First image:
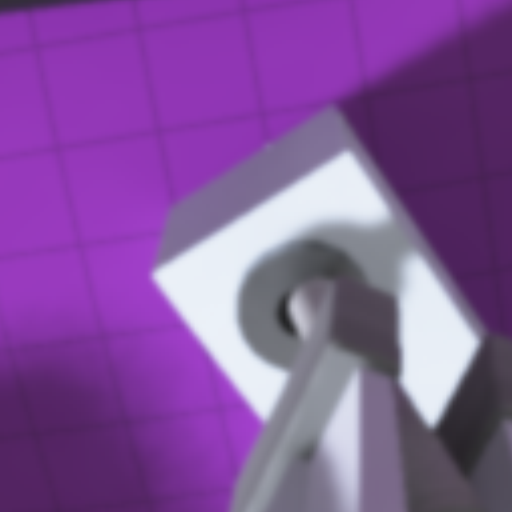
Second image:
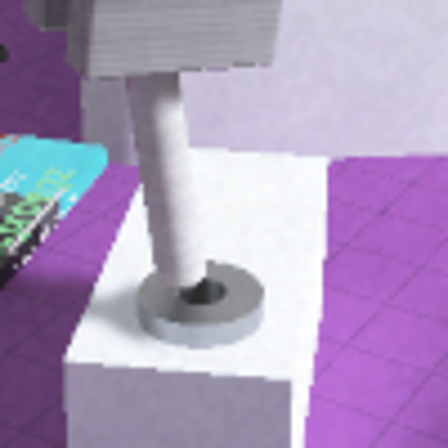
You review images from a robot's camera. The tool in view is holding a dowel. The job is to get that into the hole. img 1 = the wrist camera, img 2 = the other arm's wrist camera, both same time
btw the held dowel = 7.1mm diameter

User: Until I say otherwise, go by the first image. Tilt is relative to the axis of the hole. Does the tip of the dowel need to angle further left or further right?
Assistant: Further right
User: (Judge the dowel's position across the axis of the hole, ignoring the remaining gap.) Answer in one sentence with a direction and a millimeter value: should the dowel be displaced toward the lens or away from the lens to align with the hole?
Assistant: It should be displaced 2 mm away from the lens.
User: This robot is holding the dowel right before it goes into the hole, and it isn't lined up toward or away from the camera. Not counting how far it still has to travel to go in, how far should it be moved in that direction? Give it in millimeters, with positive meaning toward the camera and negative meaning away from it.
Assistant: -2 mm
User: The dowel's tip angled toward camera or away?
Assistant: away
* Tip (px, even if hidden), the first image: [316, 302]
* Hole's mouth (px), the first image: [304, 312]
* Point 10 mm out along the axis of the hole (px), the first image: [308, 344]
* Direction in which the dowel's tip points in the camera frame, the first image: [-0.22, -0.11, 0.97]
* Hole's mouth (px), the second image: [200, 291]
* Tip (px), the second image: [181, 281]
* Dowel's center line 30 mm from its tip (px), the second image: [152, 82]
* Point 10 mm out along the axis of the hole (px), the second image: [201, 229]
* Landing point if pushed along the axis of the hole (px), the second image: [181, 294]
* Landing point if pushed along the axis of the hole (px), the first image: [316, 296]
